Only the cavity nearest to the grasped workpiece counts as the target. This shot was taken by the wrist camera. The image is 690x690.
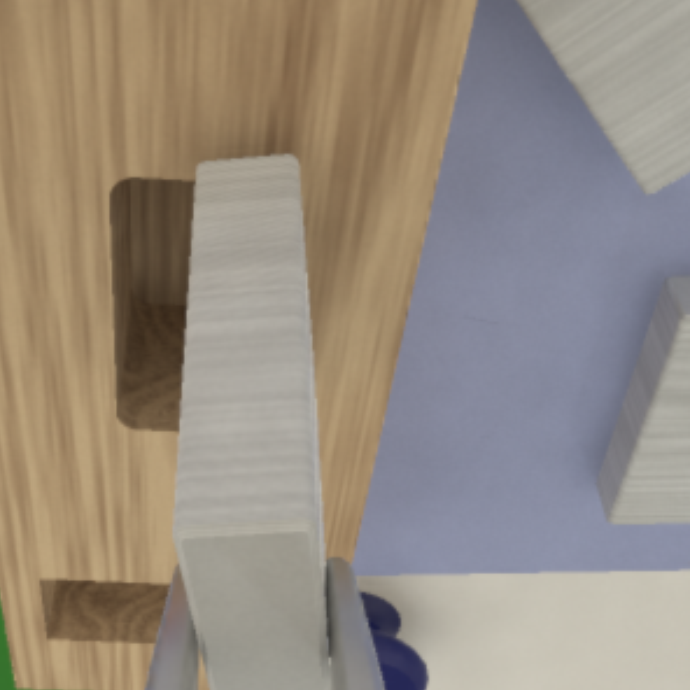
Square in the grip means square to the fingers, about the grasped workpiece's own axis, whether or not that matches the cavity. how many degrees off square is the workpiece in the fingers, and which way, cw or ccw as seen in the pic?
4.8° ccw
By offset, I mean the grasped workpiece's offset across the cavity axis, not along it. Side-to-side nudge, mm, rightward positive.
-12.3 mm
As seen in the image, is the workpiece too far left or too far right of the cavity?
Too far right
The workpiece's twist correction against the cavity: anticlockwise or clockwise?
The twist correction is clockwise.
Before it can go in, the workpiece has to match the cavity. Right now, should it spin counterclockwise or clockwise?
clockwise
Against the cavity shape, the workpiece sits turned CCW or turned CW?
CCW
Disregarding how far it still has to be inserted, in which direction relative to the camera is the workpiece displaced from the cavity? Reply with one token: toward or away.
toward
